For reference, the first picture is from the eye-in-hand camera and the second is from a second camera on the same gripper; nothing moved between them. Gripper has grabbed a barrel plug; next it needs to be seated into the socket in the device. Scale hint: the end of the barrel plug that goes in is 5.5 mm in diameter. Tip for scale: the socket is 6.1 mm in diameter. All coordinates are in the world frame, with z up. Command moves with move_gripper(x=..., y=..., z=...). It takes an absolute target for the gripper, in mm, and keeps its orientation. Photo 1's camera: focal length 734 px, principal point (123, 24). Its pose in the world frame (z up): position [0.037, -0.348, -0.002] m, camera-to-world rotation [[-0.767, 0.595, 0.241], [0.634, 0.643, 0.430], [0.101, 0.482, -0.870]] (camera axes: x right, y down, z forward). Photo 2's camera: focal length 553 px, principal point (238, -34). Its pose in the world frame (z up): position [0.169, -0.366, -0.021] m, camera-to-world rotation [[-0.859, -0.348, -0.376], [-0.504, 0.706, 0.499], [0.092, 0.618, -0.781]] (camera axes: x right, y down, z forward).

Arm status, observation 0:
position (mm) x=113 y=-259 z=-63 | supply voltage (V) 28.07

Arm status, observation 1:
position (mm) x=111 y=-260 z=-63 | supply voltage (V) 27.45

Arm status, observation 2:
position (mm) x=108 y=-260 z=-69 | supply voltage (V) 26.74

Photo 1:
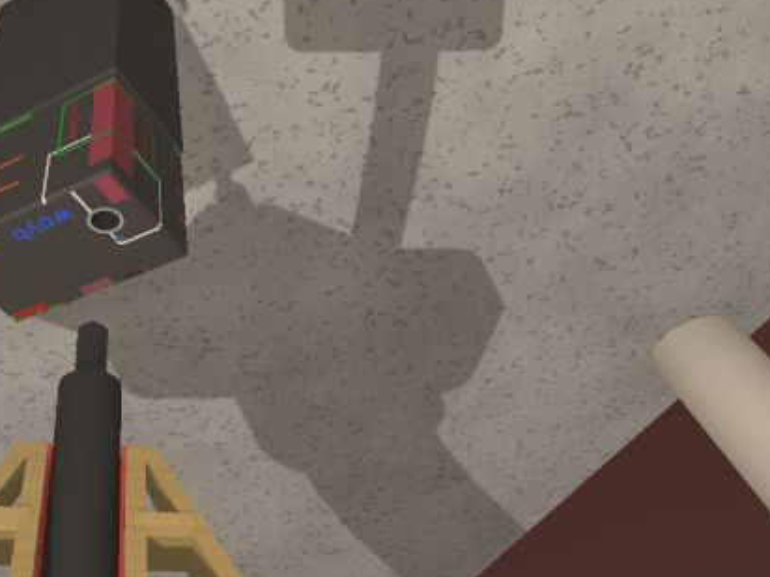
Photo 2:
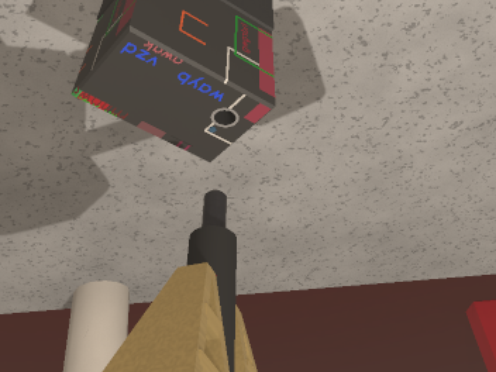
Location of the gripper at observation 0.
x=113 y=-259 z=-63
